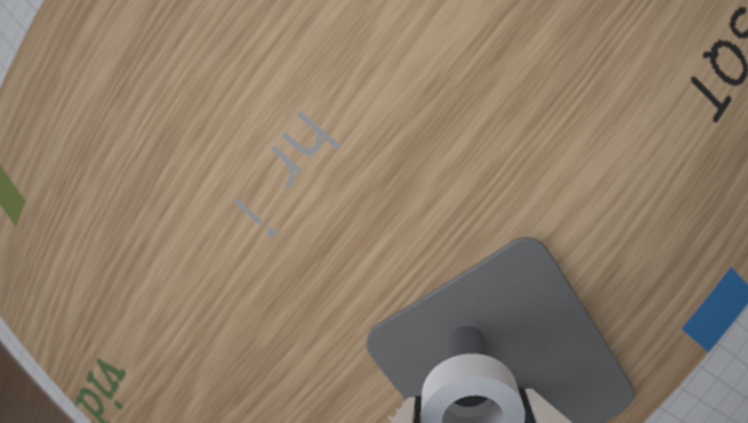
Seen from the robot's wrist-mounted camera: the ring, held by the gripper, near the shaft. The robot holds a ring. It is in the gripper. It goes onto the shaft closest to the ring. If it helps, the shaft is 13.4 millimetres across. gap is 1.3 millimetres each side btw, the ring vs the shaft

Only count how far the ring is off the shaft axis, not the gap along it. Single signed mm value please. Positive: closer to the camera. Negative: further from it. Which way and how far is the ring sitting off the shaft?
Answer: -1
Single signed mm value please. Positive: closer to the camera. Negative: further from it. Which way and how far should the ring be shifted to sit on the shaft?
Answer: 1
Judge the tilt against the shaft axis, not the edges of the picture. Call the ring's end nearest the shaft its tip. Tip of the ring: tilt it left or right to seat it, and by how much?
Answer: Right by 2.3°
